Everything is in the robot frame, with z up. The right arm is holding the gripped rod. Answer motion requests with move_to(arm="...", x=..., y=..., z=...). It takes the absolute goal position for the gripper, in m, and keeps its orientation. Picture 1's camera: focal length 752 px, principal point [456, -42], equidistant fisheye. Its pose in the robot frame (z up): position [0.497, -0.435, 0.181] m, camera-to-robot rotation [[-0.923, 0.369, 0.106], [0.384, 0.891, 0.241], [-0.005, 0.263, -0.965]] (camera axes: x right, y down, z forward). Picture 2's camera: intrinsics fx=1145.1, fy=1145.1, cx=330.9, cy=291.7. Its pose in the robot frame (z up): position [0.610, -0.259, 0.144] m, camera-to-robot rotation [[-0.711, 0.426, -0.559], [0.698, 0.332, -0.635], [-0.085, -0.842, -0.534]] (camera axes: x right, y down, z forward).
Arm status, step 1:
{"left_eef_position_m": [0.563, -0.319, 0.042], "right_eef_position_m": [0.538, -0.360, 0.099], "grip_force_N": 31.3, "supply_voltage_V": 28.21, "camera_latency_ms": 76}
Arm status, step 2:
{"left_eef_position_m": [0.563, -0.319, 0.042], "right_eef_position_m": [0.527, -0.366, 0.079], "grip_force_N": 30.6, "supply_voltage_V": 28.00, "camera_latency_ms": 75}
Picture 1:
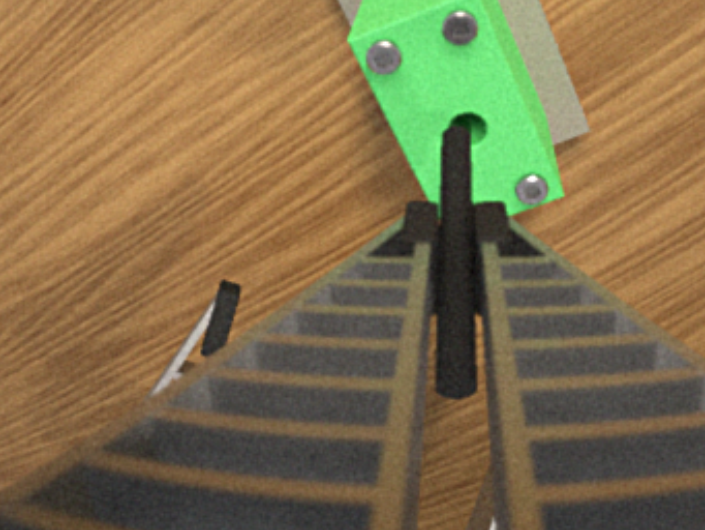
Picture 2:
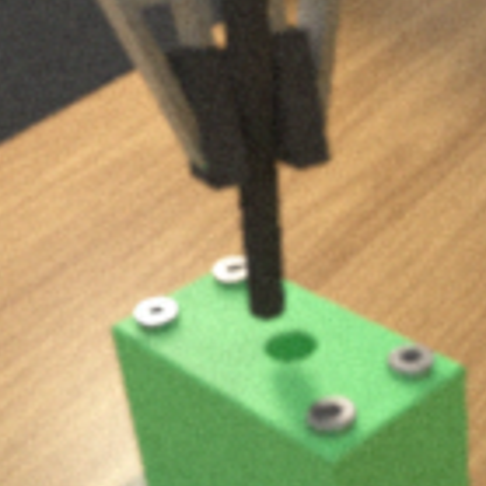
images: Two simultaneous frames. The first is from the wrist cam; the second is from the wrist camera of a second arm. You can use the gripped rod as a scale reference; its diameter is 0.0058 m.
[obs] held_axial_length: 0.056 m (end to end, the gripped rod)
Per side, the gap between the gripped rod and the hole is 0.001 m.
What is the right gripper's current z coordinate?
0.079
